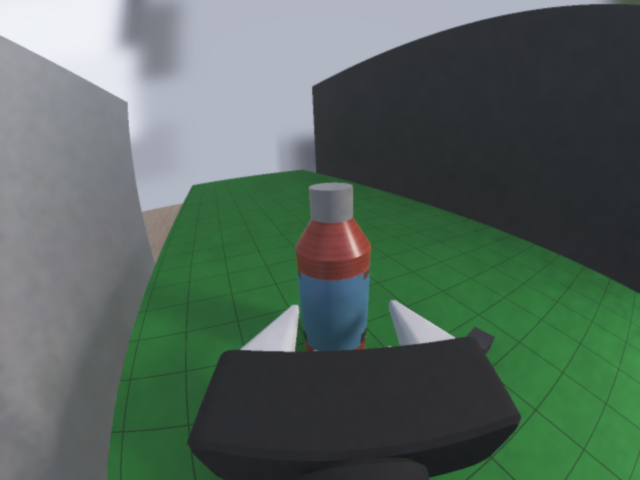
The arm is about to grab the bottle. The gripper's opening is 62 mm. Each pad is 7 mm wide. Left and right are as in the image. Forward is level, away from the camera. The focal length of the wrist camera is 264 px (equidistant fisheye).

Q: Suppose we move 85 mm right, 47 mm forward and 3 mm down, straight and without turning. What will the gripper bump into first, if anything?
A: The bottle

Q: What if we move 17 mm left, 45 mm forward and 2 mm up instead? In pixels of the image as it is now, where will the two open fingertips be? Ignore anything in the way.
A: (281, 275) and (356, 272)

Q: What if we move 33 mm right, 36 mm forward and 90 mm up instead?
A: (340, 163) and (426, 164)
